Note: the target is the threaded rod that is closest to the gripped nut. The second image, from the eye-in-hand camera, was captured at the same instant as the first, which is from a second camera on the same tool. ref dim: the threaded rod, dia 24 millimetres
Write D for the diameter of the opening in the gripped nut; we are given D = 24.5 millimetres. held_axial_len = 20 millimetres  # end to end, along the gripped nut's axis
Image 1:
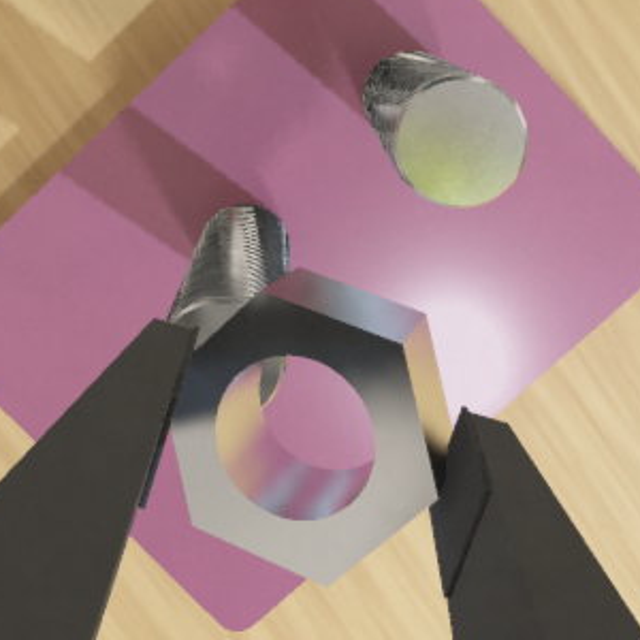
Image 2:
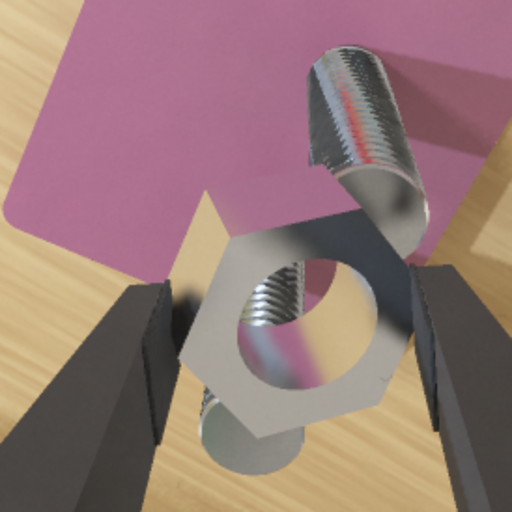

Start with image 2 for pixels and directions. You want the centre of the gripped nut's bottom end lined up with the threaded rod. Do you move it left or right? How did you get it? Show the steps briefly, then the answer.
Leading end at (275, 268), threaded rod at (370, 218)
Gap along the axis ≈ 10.3 mm
Pushed straight on, it lands at (277, 241)
Its miss has a component of 94.5 px left
Scale that way ≈ 5.05 px/mm
Offset = 94.5 / 5.05 = 18.7 mm
Answer: right
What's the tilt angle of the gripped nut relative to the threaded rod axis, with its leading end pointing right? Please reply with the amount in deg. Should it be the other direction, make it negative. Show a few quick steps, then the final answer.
Leading end at (275, 268)
20 mm back along its center line: (307, 324)
If it were straight, that would be at (272, 330)
The difference has a component of 35.1 px right
At about 5.98 px/mm, that's 35.1 / 5.98 = 5.9 mm
Its tail end leans asin(5.9 / 20) = 17° that way, so its leading end points left
Answer: -17
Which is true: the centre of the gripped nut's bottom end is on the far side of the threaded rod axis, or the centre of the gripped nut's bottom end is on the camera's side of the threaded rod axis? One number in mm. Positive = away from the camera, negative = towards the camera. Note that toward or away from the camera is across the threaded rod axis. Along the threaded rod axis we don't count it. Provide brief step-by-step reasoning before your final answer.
Image 2: leading end at (275, 268), threaded rod at (370, 218)
Image 1: leading end at (329, 397), threaded rod at (219, 363)
Let g be the gap along the axis, d the offset away from image 2's camera, and s the offset to the right in image 2
s ≈ -18.7 mm
In image 2 it looks 6.5 mm out along the axis: 0.46 g + 0.88 d + 0.1 s = 6.5
In image 1 it looks 1.4 mm out along the axis: 0.36 g - 0.93 d - 0.09 s = 1.4
Solving: g = 10.1 mm, d = 4.2 mm
Answer: 4.2
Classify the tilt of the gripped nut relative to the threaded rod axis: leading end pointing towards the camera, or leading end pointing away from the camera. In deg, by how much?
1° away
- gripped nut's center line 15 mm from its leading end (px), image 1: (303, 426)
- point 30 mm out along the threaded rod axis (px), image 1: (202, 436)
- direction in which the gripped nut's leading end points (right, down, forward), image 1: [0.31, -0.04, 0.95]
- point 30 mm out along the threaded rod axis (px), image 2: (384, 303)
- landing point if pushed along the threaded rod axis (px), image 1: (327, 374)
